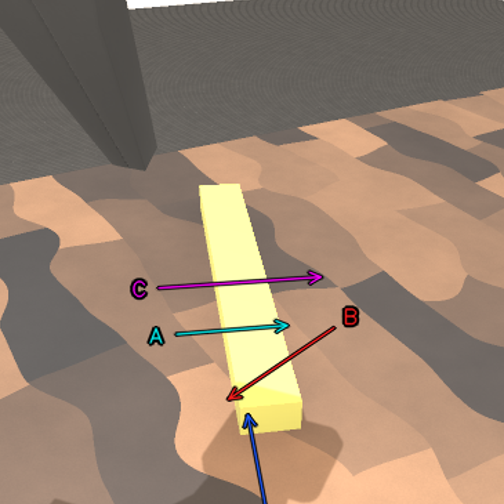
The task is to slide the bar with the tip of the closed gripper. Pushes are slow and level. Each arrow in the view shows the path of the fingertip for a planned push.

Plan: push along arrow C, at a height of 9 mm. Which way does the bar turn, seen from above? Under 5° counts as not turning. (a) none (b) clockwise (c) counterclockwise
c
